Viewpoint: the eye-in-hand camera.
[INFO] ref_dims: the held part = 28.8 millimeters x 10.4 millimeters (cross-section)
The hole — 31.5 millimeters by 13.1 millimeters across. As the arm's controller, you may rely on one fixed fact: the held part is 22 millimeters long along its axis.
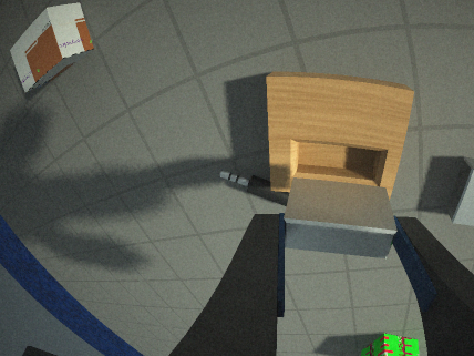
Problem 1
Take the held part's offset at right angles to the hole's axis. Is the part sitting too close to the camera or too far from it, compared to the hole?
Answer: Too far
